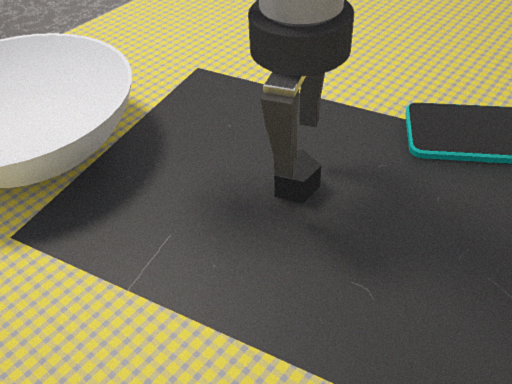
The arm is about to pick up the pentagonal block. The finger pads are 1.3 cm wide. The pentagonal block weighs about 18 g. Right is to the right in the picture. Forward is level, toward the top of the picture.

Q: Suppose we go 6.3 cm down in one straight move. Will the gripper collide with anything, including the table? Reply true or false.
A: true
